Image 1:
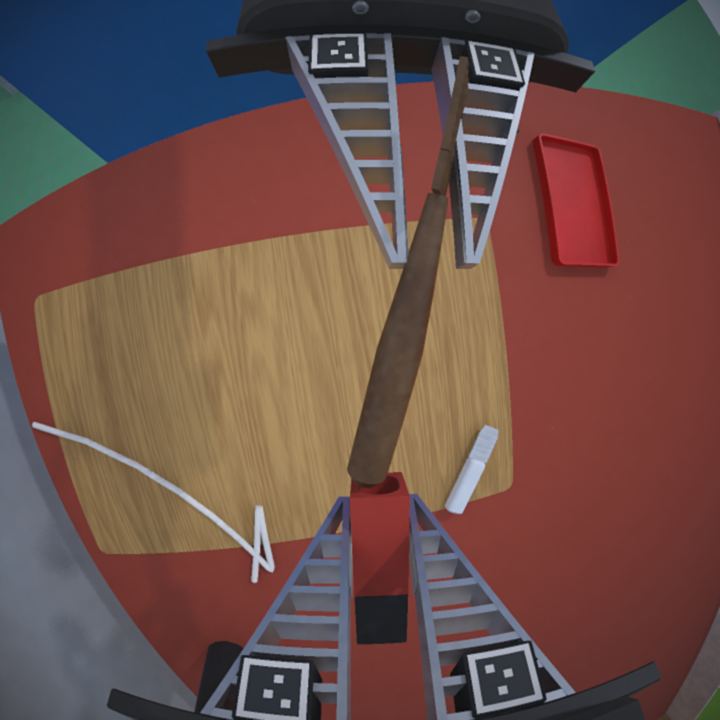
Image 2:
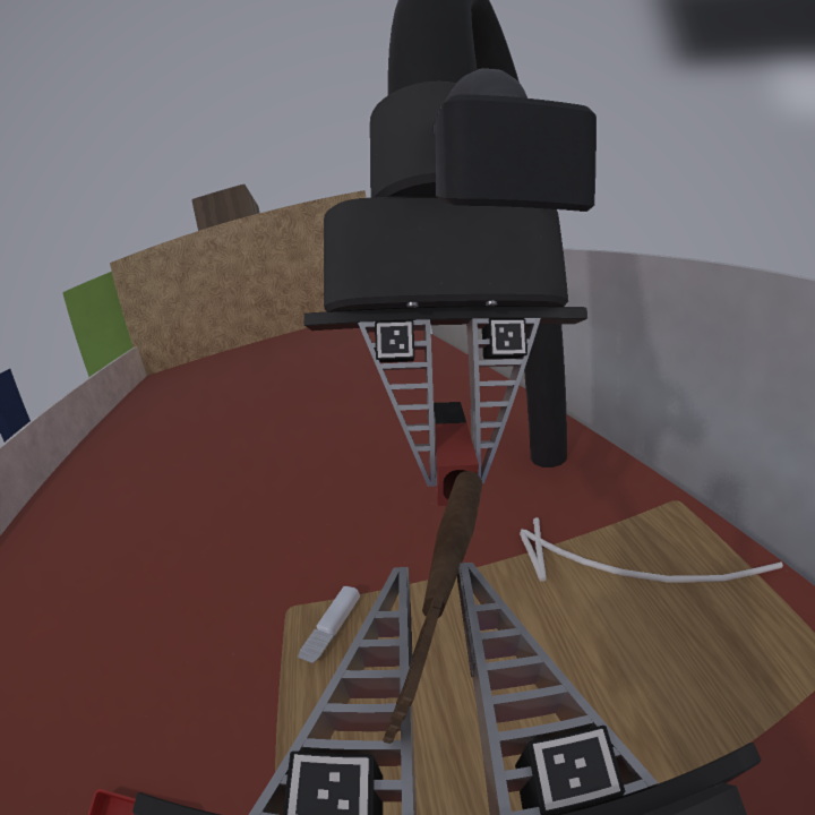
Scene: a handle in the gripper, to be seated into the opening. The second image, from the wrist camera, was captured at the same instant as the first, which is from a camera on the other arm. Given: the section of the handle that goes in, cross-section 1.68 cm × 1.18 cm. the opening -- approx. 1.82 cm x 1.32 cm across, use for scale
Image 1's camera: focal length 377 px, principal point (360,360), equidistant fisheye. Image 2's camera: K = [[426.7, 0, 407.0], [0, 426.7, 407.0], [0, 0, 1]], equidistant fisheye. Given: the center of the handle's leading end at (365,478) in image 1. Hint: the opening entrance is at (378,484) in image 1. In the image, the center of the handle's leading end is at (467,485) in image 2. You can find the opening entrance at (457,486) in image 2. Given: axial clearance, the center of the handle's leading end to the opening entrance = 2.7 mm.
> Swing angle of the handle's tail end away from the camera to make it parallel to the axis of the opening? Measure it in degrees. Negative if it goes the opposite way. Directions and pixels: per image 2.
18
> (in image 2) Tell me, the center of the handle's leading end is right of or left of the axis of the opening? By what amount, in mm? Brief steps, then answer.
Leading end at (467,485), opening at (457,486)
Gap along the axis ≈ 2.7 mm
Pushed straight in, it lands at (467,481)
Its miss has a component of 9.8 px right
Scale that way ≈ 2.28 px/mm
Offset = 9.8 / 2.28 = 4.3 mm
=> 4.3 mm right
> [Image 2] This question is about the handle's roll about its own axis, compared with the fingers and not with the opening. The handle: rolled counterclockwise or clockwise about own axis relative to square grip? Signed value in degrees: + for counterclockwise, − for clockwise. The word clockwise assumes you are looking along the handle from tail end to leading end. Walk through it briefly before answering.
Across its leading end, its midline runs from (460,483) to (475,488)
Square in the fingers, that would run from (459,485) to (476,485)
So it's rolled about 18° clockwise
=> -18
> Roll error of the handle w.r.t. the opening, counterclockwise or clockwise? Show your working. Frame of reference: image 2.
Across its leading end, its midline runs from (460,483) to (475,488)
Matched to the opening, that would run from (459,484) to (476,486)
So it's rolled about 14° clockwise
=> Clockwise
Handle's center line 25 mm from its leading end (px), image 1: (385,407)
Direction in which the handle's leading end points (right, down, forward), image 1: [-0.22, 0.93, 0.28]
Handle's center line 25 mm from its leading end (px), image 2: (461,511)
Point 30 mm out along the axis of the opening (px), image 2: (467,533)
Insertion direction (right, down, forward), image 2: [-0.03, -0.47, 0.88]
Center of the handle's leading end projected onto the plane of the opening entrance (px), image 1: (365,486)
